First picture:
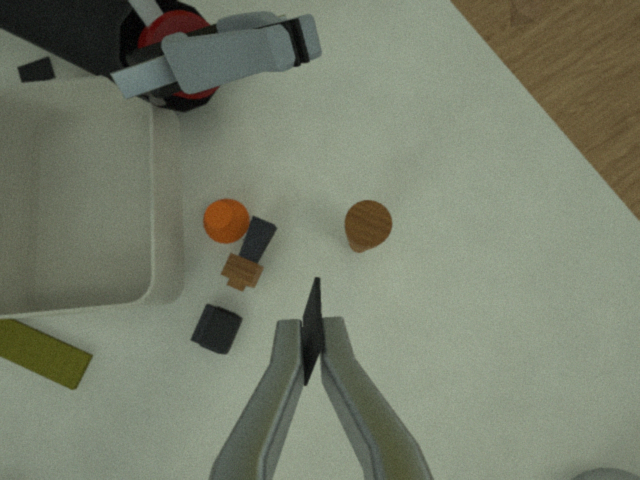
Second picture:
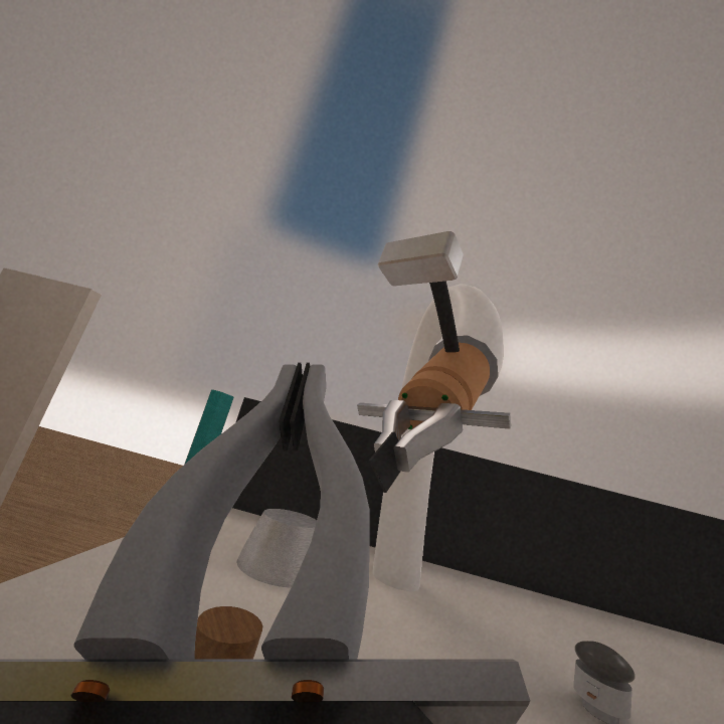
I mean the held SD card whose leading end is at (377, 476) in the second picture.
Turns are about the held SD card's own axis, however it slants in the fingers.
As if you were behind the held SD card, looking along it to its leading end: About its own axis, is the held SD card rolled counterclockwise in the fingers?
no

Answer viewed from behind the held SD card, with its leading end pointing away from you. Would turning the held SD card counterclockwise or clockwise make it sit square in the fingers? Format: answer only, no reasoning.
counterclockwise

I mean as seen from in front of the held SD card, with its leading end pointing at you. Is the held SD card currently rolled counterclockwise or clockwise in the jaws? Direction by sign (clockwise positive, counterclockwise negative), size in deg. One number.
-13.3
